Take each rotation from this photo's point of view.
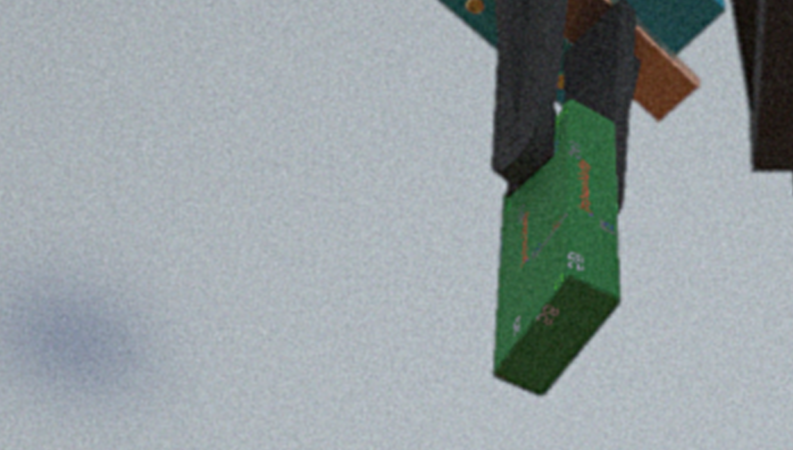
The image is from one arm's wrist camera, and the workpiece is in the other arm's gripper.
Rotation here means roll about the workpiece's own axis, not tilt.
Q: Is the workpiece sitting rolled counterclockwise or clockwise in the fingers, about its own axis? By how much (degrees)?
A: counterclockwise, 11.9°
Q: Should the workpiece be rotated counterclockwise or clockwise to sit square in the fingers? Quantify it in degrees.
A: clockwise, 11.9°
